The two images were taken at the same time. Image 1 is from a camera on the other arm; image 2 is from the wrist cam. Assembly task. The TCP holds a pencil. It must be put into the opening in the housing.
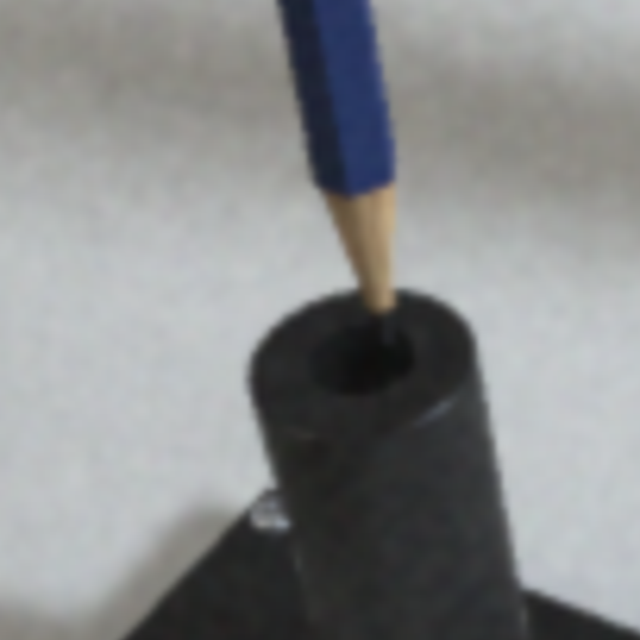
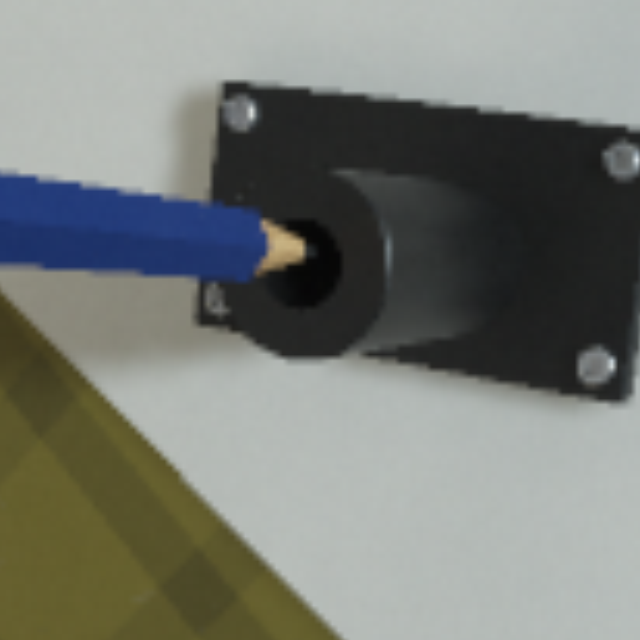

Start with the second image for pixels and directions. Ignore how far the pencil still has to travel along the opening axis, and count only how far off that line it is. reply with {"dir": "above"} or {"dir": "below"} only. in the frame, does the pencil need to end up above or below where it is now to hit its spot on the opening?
{"dir": "below"}
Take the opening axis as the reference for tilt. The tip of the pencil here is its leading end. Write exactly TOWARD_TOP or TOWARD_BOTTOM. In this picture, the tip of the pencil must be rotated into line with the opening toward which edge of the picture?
TOWARD_TOP
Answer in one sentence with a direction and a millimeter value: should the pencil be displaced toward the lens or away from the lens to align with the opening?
It should be displaced 2.6 mm away from the lens.
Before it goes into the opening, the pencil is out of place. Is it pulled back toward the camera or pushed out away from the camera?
Pulled back
